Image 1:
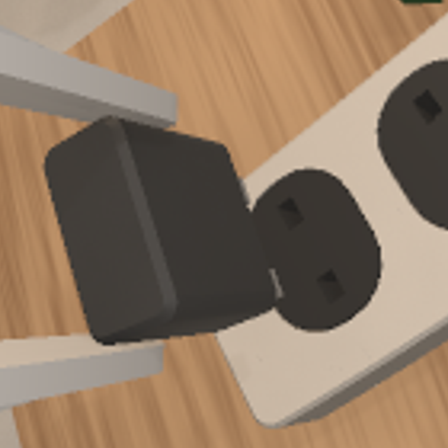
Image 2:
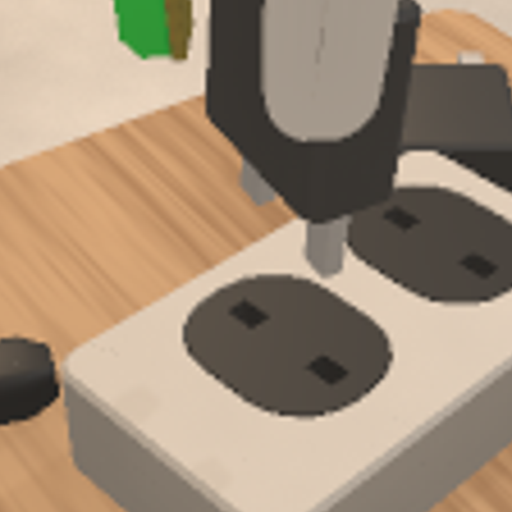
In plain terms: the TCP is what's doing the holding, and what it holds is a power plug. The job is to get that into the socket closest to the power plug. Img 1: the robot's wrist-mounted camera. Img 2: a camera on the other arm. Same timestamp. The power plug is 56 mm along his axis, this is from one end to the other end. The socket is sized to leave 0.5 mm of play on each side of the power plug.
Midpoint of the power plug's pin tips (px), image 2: (289, 229)
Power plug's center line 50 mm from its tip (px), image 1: (122, 231)
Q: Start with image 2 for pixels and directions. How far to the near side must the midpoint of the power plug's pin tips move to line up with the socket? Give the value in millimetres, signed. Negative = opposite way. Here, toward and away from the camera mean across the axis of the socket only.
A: 0.1
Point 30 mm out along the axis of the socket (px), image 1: (248, 238)
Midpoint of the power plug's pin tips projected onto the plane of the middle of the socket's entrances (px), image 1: (311, 249)
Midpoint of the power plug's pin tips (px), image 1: (256, 239)
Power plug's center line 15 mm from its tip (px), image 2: (295, 165)
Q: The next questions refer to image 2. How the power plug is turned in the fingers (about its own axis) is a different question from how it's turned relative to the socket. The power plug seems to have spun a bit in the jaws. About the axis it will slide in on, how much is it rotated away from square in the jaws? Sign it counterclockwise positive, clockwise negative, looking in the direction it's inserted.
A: 25°
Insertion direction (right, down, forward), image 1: [0.63, 0.15, 0.76]
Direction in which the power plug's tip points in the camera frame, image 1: [0.59, 0.08, 0.80]
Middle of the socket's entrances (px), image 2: (287, 341)
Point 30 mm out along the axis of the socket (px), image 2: (287, 218)
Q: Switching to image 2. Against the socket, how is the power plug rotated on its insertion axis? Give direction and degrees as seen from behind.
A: Clockwise 12°
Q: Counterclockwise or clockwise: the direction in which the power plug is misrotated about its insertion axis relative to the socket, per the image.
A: clockwise
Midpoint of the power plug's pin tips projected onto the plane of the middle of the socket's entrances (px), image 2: (289, 341)
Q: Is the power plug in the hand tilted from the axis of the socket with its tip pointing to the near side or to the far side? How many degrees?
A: Far side, 3°
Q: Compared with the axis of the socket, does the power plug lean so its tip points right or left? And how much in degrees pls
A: Left, 4°
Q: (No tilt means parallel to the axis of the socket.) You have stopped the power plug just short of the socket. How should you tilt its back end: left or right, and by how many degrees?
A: Left, 4°
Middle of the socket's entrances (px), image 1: (310, 249)
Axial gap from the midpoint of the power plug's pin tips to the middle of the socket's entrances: 27.4 mm
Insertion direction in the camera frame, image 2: [-0.04, 0.79, 0.61]
